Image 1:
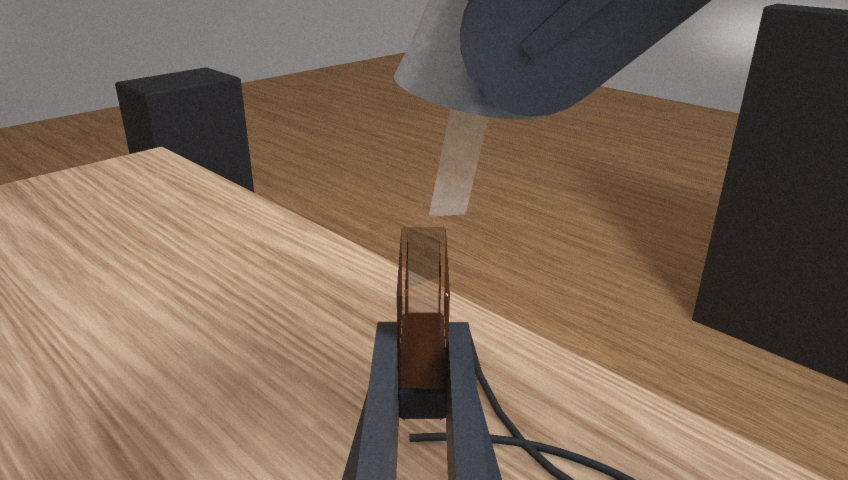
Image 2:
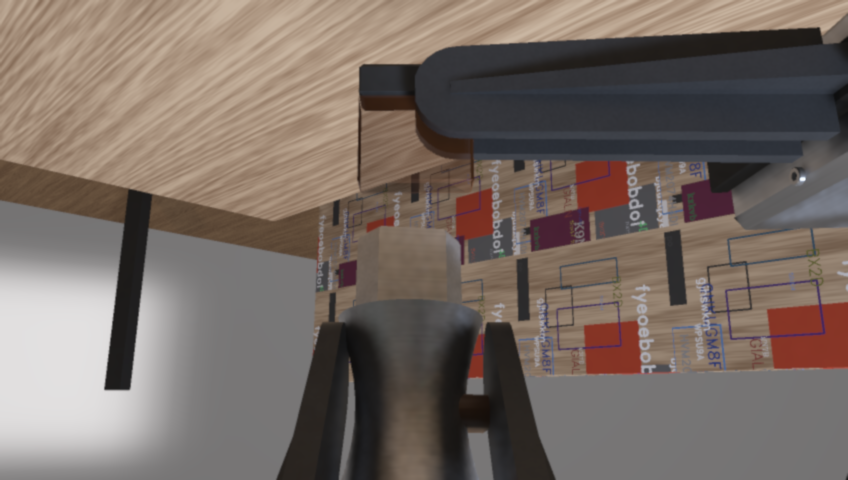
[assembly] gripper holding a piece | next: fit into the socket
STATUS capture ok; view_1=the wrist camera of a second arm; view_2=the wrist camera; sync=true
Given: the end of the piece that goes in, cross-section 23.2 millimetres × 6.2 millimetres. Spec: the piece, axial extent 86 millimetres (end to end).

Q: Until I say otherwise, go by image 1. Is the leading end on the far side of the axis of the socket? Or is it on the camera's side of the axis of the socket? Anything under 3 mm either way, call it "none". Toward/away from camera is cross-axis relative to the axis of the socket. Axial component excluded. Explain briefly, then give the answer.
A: Image 1: leading end at (451,196), socket at (423,256)
Image 2: leading end at (411,233), socket at (415,187)
Let g be the gap along the axis, d the offset away from image 1's camera, and s the offset to the right in image 1
s ≈ 5.1 mm
In image 1 it looks 11.3 mm out along the axis: 0.87 g + 0.49 d - 0.01 s = 11.3
In image 2 it looks -1.1 mm across the axis (right is positive): -1.0 d + 0.03 s = -1.1
Solving: g = 12.3 mm, d = 1.3 mm
Answer: none
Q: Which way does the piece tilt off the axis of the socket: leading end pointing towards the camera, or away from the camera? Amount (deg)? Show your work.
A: Leading end at (451,196)
10 mm back along its center line: (462,145)
If it were straight, that would be at (453,144)
The difference has a component of 0.2 px away from the camera
At about 1.89 px/mm, that's 0.2 / 1.89 = 0.1 mm
Its rear end leans asin(0.1 / 10) = 1° that way, so its leading end points towards the camera
Answer: towards, 1°
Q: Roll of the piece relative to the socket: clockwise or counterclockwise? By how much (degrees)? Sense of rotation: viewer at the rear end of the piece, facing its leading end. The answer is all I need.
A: clockwise, 7°
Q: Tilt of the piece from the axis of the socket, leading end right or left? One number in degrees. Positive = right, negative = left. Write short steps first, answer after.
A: Leading end at (451,196)
10 mm back along its center line: (462,145)
If it were straight, that would be at (453,144)
The difference has a component of 9.7 px right
At about 5.61 px/mm, that's 9.7 / 5.61 = 1.7 mm
Its rear end leans asin(1.7 / 10) = 10° that way, so its leading end points left
Answer: -10
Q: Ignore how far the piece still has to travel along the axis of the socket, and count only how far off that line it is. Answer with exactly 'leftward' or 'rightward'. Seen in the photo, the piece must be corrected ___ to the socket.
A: leftward
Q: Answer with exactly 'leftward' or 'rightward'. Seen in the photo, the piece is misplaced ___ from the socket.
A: rightward
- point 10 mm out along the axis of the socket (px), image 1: (423,209)
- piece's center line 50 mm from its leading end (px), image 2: (410,472)
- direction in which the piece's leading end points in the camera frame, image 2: [0.00, -0.91, 0.41]
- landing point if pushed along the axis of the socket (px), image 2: (410,180)
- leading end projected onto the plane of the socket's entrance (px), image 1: (449,254)
